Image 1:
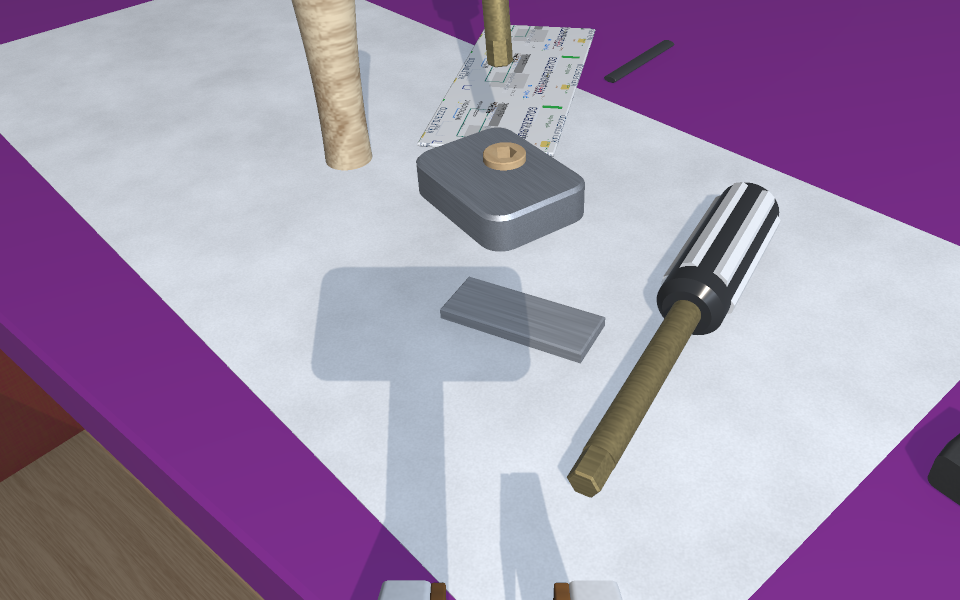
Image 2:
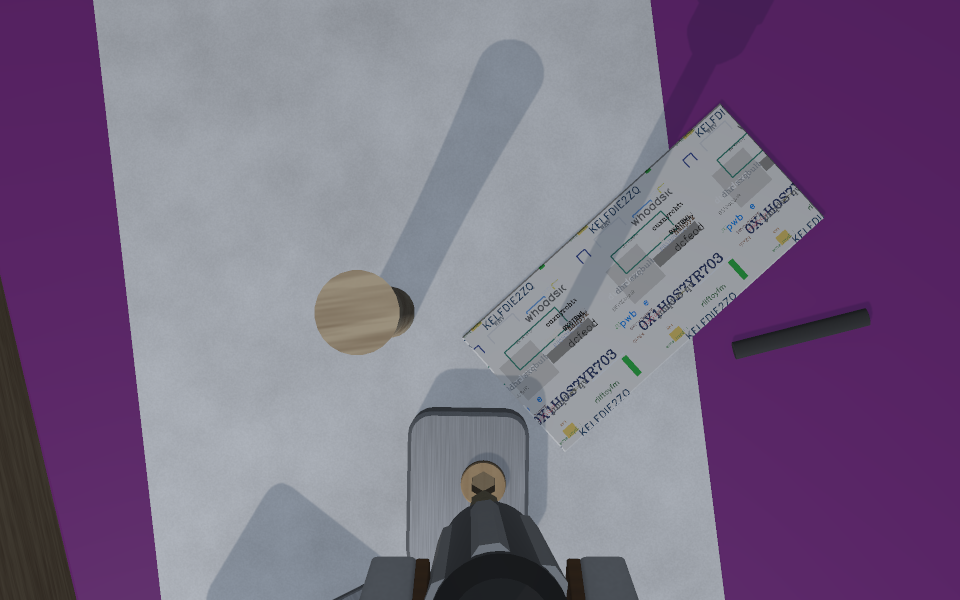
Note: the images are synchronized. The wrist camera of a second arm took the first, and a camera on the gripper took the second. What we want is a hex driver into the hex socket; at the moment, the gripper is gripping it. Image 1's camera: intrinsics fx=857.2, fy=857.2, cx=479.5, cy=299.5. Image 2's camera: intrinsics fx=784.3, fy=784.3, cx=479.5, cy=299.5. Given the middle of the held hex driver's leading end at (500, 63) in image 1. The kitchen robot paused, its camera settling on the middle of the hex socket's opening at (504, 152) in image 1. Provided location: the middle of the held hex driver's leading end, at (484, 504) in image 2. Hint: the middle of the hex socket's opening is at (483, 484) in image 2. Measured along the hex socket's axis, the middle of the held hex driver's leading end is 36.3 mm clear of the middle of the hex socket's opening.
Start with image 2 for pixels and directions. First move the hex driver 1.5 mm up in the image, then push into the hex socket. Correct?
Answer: Not yet. That move goes the wrong way. Tilt the hex driver's back end 6° down in the image, pivoting on its tip. Shift the hex driver 1.5 mm down in the image. Then slide it straight in.
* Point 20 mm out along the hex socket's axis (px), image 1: (502, 106)
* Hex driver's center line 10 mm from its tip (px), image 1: (498, 36)
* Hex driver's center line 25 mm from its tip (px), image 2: (485, 515)
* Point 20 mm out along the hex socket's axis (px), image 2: (483, 497)
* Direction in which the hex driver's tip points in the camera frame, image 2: [-0.01, 0.13, 0.99]
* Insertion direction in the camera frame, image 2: [0.01, 0.01, 1.00]
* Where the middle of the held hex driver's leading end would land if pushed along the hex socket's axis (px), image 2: (484, 480)
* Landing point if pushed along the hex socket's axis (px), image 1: (503, 150)
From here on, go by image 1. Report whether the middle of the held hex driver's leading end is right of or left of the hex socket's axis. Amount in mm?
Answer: Left, 0.5 mm
